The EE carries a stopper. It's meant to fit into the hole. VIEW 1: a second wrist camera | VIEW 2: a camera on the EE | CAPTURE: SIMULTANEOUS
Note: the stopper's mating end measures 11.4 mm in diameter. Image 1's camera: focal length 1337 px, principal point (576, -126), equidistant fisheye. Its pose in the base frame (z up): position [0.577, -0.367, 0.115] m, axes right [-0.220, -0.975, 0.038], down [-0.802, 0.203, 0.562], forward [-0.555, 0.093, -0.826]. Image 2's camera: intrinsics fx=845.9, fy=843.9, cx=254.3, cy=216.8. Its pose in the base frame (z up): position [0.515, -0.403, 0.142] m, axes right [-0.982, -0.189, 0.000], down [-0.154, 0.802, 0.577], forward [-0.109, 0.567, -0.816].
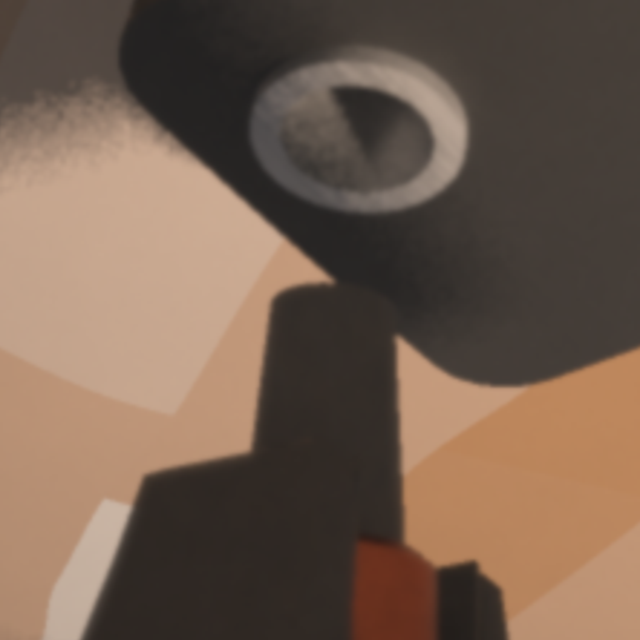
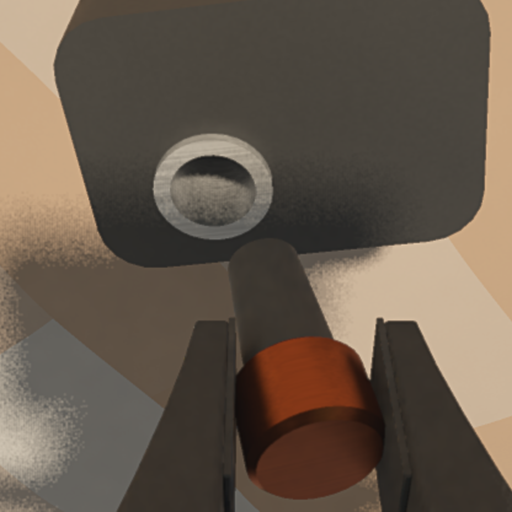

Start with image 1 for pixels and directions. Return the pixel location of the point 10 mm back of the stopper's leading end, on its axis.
(327, 429)
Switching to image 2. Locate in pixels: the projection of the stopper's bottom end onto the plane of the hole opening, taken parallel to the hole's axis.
(262, 222)
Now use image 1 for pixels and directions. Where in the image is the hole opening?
(357, 141)
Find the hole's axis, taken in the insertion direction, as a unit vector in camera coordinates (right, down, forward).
[-0.04, -0.56, 0.83]
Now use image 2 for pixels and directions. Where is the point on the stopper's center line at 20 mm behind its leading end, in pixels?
(296, 379)
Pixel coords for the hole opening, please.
(213, 191)
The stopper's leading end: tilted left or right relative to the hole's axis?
Left
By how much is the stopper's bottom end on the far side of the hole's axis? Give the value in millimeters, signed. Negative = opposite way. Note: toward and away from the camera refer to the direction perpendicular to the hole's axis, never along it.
5.1
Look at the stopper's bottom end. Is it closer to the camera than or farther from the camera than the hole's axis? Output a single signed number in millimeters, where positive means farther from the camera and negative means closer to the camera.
5.1
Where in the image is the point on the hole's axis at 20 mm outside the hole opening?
(206, 282)
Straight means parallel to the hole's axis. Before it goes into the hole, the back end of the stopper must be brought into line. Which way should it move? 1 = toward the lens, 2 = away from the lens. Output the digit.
1
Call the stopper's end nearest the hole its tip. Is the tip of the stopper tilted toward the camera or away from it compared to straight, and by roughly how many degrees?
Toward the camera, 3.6°
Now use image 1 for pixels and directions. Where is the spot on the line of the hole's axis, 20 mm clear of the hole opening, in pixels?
(334, 350)
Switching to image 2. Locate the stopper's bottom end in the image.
(263, 265)
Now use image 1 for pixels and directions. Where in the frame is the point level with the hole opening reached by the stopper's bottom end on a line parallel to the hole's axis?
(343, 213)
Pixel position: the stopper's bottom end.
(332, 310)
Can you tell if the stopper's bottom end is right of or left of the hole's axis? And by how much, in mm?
0.4 mm left
